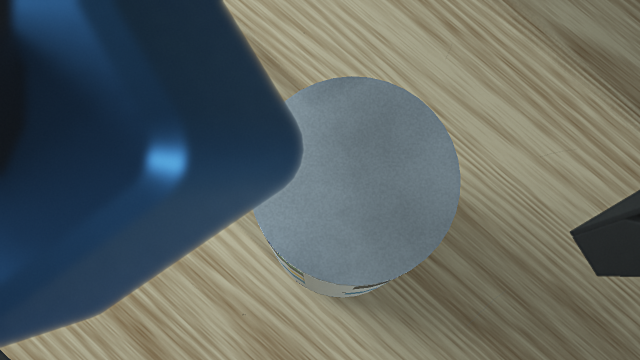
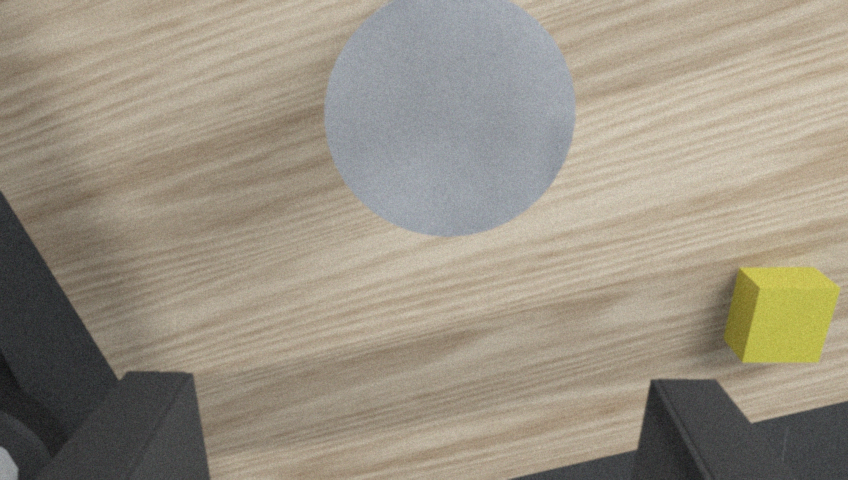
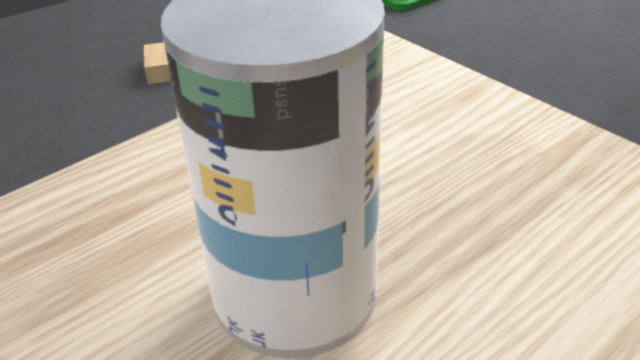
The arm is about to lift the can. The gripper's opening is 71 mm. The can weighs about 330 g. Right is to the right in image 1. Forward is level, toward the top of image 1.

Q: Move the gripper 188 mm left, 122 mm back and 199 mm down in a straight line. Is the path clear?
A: Yes
